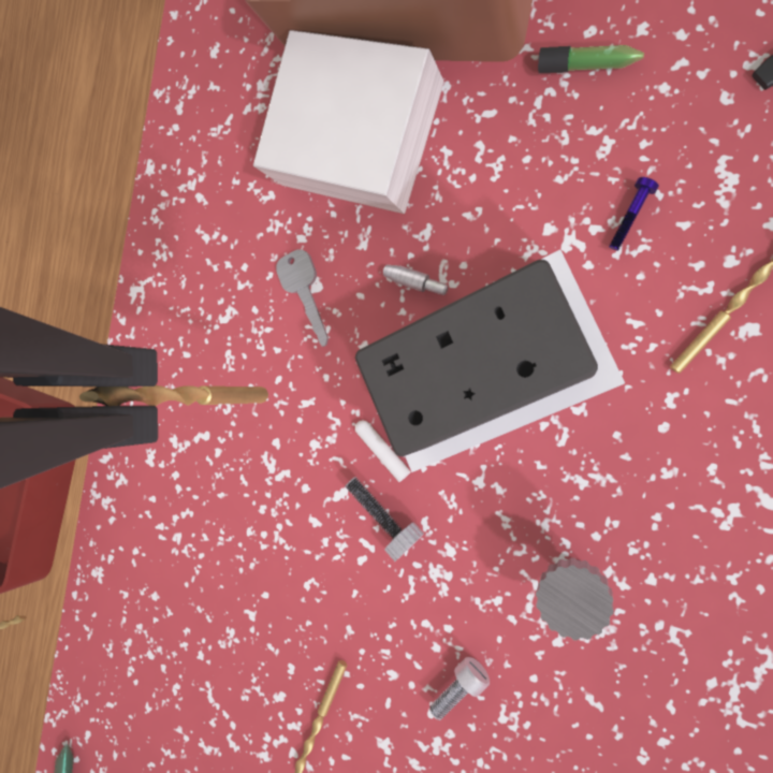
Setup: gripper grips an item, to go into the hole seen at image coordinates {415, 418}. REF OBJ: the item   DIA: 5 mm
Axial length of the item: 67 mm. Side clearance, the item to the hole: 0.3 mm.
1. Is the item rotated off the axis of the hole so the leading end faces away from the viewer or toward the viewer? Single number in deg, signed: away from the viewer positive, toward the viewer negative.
0
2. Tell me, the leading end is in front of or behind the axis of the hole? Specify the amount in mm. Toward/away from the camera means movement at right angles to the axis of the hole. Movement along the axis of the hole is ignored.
behind, 35.5 mm
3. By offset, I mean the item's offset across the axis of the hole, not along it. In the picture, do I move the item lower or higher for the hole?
Move it lower in the picture.
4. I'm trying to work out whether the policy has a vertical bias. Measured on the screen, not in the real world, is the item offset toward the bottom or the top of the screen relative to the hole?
Top
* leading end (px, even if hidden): (261, 394)
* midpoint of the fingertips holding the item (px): (137, 395)
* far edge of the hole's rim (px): (408, 418)
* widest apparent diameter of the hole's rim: 16 px
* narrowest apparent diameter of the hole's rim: 15 px
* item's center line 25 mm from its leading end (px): (213, 395)
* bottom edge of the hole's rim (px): (416, 425)
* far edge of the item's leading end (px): (256, 395)
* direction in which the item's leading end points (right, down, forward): [0.33, 0.00, 0.95]
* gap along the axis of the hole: 45.9 mm
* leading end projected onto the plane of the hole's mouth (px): (324, 394)
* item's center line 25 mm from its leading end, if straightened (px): (213, 395)
